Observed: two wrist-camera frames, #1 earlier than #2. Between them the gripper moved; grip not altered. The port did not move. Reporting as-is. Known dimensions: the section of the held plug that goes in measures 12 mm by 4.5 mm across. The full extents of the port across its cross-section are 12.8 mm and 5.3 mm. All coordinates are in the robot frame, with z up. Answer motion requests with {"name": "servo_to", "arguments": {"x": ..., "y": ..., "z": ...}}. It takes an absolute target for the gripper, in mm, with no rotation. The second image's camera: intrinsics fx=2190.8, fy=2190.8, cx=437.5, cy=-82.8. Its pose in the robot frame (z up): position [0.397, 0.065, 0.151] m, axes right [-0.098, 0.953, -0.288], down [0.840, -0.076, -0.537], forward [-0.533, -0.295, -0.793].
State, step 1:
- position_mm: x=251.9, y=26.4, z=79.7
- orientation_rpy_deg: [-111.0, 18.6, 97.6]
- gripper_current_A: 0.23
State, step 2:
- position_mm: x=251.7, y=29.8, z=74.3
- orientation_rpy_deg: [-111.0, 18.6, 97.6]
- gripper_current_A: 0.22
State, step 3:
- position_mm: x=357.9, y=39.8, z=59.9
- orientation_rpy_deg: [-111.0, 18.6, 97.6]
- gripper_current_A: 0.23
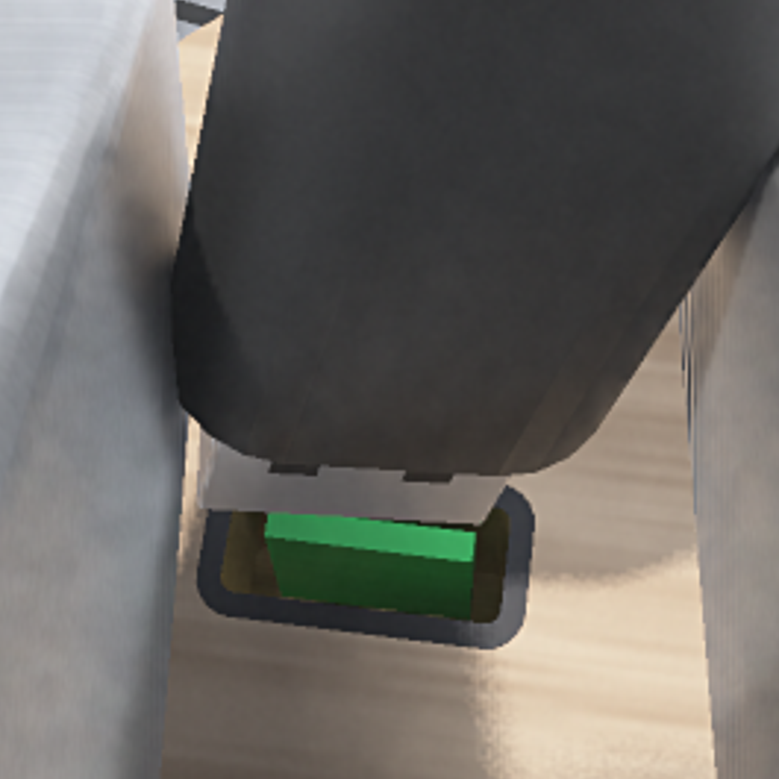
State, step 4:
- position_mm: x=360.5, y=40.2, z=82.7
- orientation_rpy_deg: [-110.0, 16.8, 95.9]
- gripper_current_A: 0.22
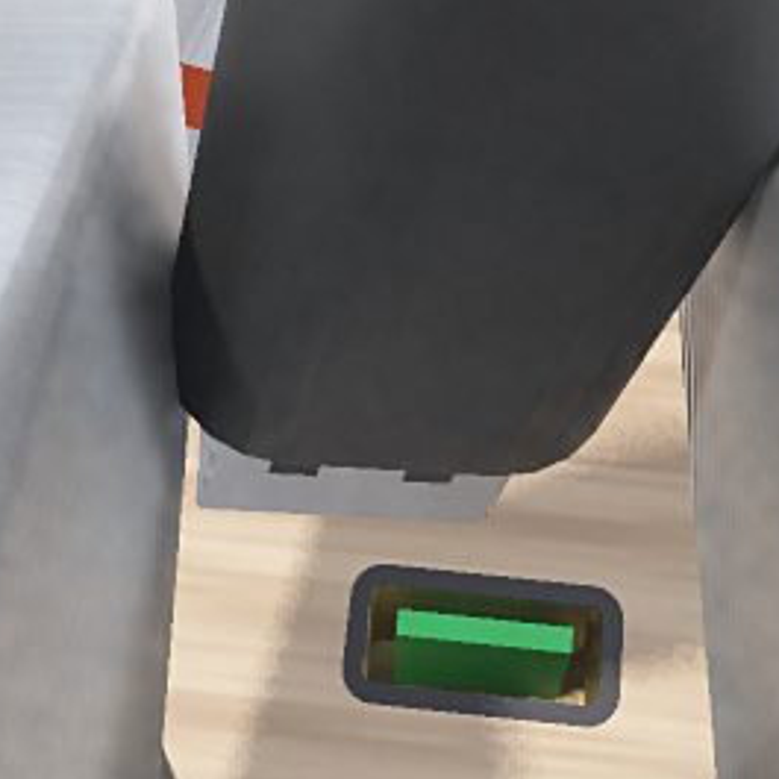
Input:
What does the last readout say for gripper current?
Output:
0.22 A
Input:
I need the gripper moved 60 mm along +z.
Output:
{"name": "servo_to", "arguments": {"x": 360.5, "y": 40.2, "z": 142.7}}
